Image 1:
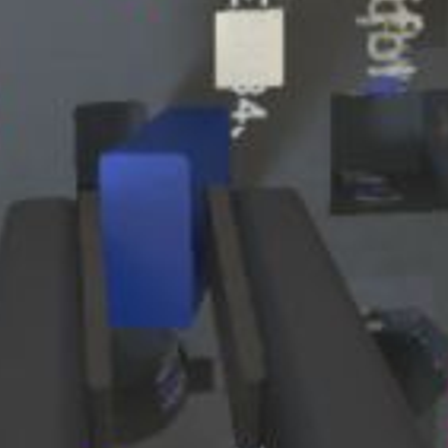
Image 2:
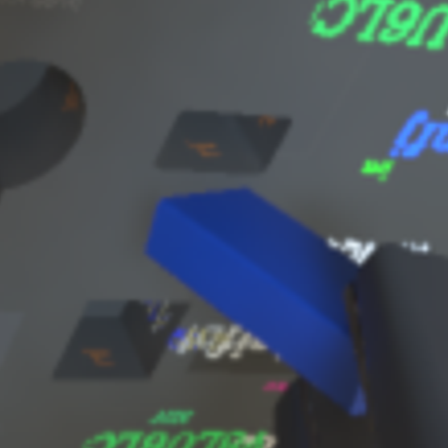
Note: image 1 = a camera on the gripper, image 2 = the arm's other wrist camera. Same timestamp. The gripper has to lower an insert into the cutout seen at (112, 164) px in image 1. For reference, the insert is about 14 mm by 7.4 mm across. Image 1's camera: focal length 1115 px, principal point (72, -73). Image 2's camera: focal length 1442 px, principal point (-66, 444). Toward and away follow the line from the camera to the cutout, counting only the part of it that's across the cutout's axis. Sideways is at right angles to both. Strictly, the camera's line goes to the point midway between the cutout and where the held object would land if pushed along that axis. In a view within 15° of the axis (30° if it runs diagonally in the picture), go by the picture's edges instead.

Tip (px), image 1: (197, 170)
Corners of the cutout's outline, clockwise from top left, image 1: (73, 103), (147, 100), (150, 224), (77, 227)
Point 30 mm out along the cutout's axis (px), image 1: (134, 296)
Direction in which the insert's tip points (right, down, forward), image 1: [0.23, 0.04, 0.97]
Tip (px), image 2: (197, 221)
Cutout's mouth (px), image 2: (223, 143)
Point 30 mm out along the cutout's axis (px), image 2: (331, 334)
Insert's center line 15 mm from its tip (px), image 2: (282, 282)
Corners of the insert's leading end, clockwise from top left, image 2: (159, 197), (251, 186), (233, 243), (143, 256)
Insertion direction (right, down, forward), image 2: [-0.25, -0.76, 0.60]
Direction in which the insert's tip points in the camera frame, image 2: [-0.50, -0.55, 0.66]
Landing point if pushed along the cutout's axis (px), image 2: (190, 206)
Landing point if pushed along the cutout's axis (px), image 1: (194, 161)

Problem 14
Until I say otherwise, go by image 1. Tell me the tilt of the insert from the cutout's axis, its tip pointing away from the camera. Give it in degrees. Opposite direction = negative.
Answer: 16

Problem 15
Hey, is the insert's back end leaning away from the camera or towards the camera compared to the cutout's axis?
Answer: Towards

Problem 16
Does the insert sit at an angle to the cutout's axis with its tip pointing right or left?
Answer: Right

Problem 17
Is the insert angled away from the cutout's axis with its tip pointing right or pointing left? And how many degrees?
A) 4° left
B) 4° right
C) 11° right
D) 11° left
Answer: C

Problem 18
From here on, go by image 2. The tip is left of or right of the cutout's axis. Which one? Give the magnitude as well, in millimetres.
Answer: 6.6 mm left

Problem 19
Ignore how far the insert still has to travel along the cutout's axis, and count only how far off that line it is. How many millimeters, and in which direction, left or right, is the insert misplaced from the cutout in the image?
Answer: 6.6 mm, left
